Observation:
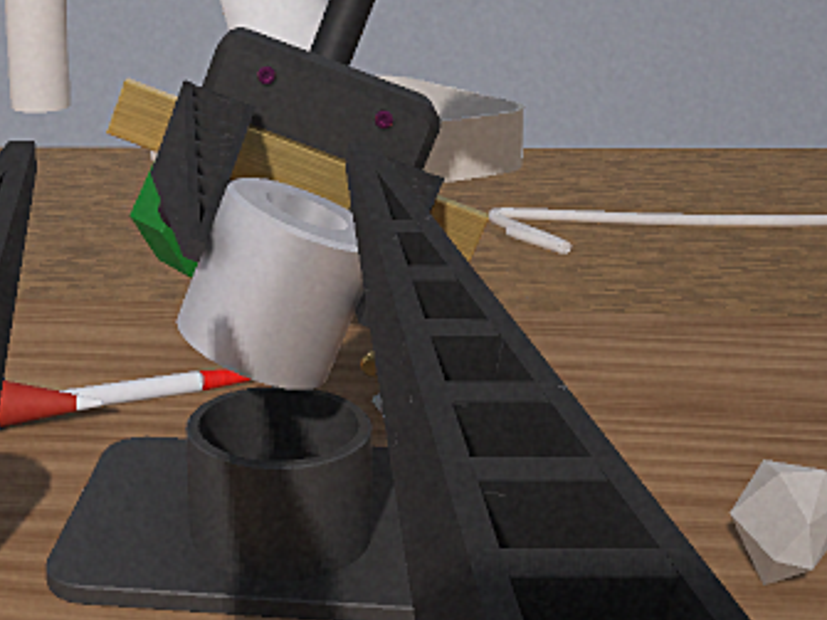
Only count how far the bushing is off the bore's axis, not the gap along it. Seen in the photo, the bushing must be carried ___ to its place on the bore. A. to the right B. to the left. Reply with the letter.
A

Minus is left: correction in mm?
5.0 mm

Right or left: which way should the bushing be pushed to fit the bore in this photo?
It should be pushed to the right.

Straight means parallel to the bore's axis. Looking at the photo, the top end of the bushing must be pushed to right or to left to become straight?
left

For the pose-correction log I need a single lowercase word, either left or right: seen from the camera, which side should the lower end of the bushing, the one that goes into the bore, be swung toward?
right

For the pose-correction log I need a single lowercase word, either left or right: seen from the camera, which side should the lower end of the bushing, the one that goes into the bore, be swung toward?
right
